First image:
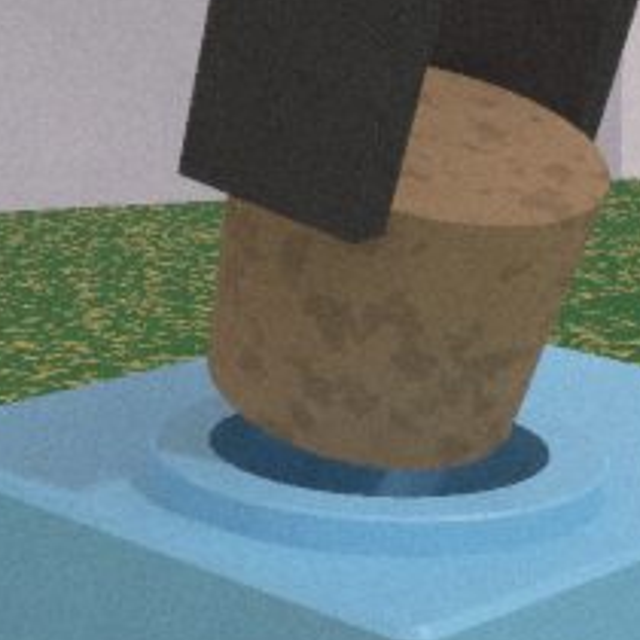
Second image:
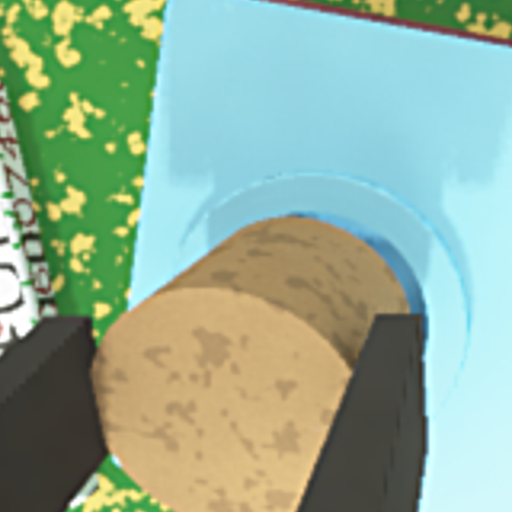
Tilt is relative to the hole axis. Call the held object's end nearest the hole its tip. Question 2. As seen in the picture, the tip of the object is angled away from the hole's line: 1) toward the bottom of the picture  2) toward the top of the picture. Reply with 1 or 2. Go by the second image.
2

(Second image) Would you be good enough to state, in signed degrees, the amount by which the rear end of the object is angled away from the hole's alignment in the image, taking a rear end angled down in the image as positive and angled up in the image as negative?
+15.3°

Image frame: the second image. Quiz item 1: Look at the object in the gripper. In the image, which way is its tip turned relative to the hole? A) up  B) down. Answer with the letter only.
A

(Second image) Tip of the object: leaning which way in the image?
Right

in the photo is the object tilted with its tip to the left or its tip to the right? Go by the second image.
right

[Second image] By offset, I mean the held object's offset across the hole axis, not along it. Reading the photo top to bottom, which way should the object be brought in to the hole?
Toward the bottom

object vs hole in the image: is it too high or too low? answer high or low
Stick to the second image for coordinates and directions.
high
